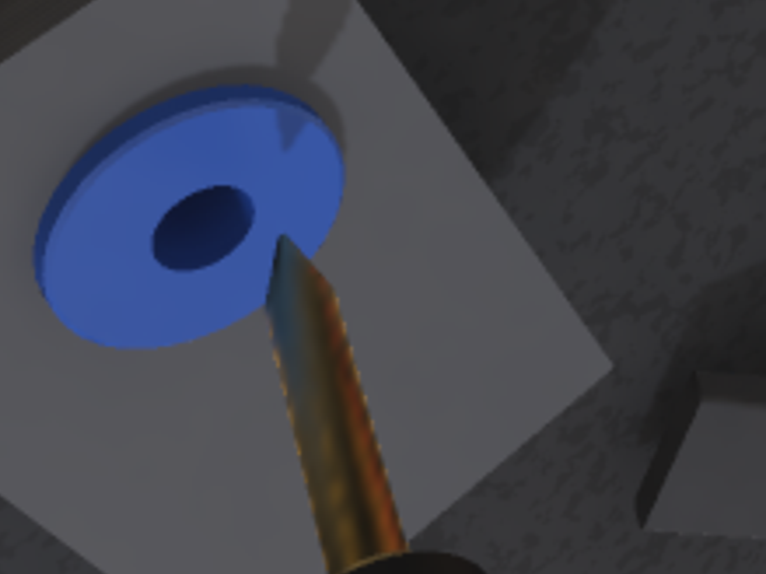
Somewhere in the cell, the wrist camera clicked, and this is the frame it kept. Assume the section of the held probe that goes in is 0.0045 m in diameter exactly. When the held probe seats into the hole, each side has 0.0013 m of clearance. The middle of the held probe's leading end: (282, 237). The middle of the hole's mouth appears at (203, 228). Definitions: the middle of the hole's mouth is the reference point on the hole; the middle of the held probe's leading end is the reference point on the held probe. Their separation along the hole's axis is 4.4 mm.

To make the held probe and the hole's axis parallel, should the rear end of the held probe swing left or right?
right
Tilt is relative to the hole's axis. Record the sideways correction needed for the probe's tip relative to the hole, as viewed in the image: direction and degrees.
Left, 13°
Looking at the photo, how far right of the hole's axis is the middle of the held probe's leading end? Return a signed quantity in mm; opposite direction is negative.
3.7
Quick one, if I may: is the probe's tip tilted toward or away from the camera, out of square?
Away
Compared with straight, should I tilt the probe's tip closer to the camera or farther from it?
Closer to the camera.
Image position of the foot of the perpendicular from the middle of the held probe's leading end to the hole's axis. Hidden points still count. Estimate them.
(230, 266)
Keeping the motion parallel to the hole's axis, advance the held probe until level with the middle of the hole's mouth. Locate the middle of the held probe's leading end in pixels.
(255, 200)
